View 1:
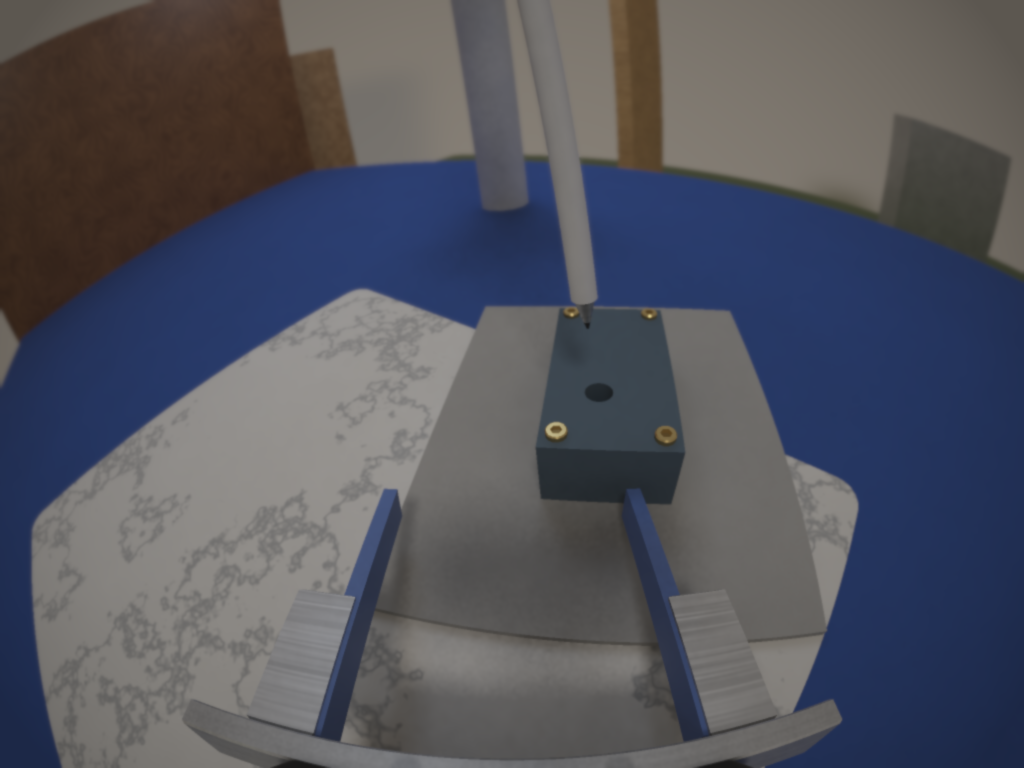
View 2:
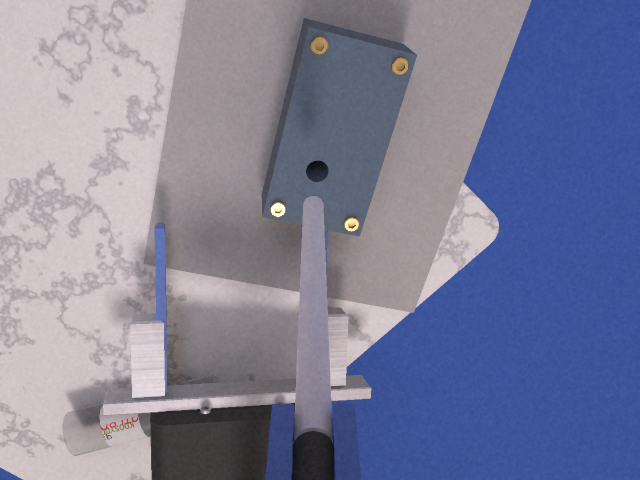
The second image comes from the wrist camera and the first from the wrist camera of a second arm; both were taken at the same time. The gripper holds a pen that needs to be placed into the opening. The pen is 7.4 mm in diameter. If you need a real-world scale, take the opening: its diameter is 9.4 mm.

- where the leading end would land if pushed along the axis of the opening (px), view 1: (587, 395)
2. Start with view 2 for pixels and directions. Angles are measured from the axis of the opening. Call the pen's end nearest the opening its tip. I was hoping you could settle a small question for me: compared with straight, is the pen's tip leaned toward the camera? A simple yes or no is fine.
No
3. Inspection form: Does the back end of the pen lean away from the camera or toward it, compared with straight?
The back end leans 3° toward the camera.
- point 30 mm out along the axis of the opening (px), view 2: (324, 199)
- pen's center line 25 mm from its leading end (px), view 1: (577, 247)
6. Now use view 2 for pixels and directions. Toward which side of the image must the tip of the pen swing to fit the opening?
Left
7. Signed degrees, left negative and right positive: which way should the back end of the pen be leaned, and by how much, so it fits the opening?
+4°
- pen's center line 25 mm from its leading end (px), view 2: (313, 221)
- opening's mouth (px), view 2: (317, 171)
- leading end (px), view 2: (313, 196)
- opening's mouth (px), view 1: (598, 392)
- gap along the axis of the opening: 0.0254 m
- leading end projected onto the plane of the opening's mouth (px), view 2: (308, 172)
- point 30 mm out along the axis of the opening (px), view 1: (600, 312)
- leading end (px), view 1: (587, 328)
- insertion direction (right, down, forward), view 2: [-0.08, -0.44, 0.89]
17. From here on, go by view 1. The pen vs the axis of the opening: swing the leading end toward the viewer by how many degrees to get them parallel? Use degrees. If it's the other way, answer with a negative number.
-1
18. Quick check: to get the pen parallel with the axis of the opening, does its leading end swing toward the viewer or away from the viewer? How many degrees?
away, 1°
